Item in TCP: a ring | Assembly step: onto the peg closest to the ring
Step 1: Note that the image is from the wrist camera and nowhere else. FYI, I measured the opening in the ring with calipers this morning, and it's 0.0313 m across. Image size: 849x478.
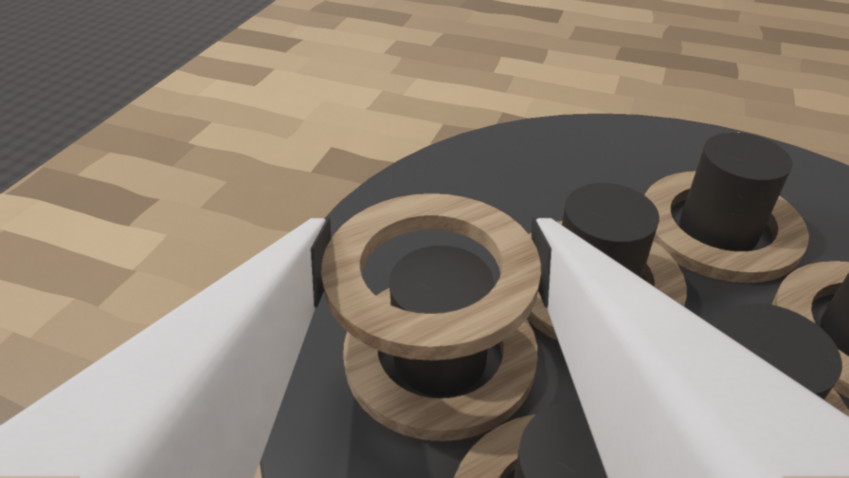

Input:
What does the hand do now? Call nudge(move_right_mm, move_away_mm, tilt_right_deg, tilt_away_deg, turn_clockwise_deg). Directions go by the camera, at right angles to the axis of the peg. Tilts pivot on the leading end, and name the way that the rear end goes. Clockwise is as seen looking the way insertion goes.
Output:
nudge(2.3, -0.6, 0, 0, 0)

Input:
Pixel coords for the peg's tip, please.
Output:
(441, 280)

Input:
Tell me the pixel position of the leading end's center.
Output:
(431, 275)

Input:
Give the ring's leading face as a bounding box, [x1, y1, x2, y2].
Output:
[323, 208, 538, 360]

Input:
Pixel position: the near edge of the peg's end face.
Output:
(441, 320)

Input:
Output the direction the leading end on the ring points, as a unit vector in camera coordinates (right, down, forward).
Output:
[0.00, 0.75, 0.67]

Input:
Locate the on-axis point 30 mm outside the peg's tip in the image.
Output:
(443, 171)

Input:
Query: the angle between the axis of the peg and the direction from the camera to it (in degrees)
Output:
45°

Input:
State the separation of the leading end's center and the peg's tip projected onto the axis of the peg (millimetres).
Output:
1.0 mm

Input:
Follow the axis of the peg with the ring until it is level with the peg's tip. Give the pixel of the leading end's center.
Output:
(431, 278)

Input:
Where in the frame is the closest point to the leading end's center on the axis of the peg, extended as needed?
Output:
(441, 277)
